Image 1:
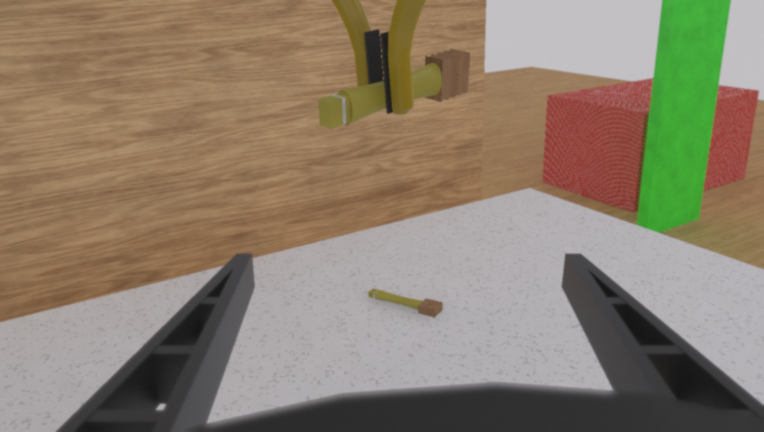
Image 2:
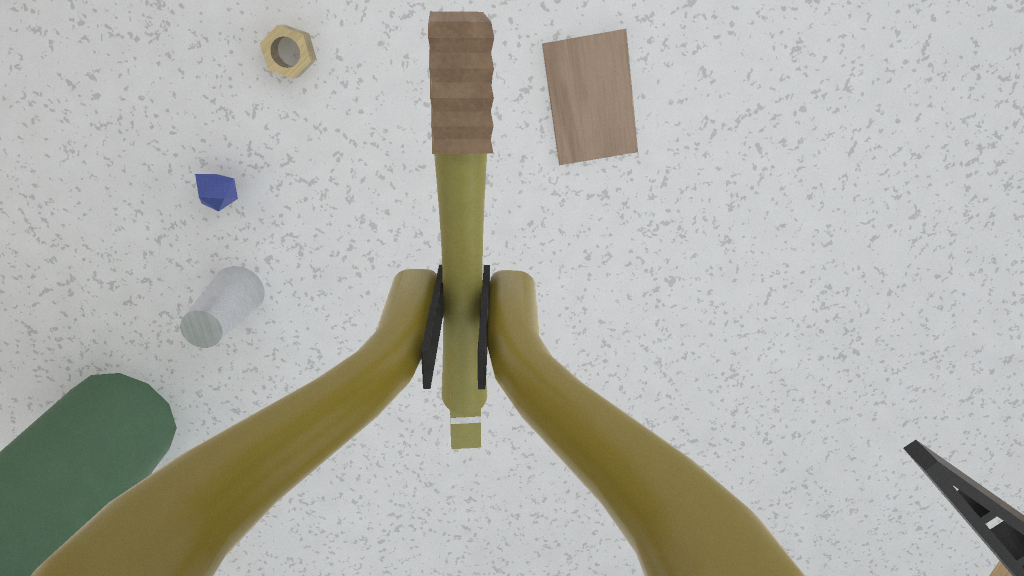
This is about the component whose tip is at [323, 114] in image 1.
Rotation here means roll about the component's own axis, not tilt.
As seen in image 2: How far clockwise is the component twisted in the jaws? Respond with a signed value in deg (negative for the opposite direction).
-6

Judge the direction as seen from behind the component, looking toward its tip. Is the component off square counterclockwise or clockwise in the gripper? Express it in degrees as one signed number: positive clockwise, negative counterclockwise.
-6

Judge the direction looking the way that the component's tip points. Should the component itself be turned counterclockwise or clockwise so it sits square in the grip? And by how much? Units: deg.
Clockwise, 6°
